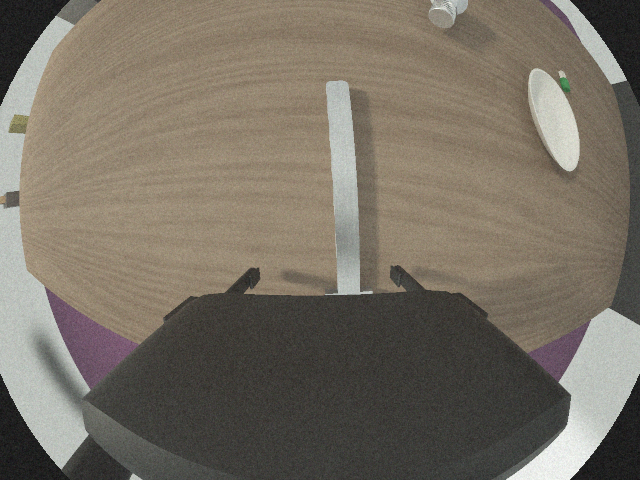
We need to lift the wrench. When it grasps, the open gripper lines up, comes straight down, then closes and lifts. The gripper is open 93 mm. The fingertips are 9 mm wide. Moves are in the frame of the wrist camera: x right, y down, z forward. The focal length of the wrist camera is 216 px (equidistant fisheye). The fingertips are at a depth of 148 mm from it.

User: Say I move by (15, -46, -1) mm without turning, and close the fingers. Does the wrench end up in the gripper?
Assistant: Yes
